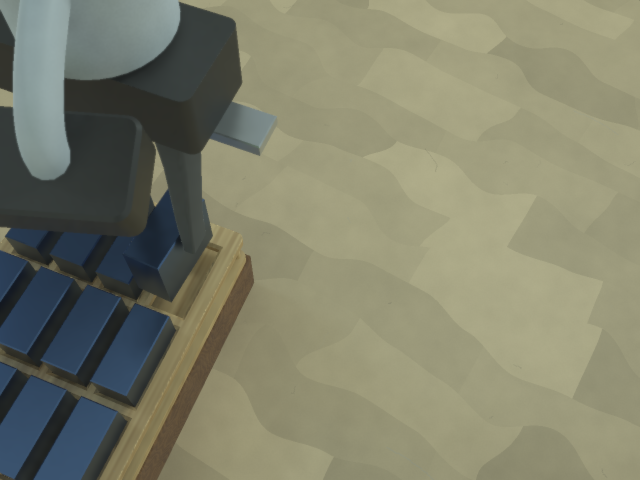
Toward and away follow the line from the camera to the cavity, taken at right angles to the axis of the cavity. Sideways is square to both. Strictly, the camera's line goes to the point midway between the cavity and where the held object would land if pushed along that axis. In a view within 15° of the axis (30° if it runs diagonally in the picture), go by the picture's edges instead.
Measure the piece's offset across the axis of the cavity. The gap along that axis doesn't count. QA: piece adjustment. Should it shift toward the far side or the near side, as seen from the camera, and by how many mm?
Near side, 5 mm

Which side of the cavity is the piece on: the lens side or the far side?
the far side

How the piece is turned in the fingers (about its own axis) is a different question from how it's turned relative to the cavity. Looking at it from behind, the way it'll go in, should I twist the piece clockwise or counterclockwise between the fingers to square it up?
counterclockwise

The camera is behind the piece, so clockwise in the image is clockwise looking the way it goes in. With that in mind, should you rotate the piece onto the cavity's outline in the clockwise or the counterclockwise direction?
Rotate it in the counterclockwise direction.

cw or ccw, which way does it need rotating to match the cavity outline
ccw

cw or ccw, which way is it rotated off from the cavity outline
cw

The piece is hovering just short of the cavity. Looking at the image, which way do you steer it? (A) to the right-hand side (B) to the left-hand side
A
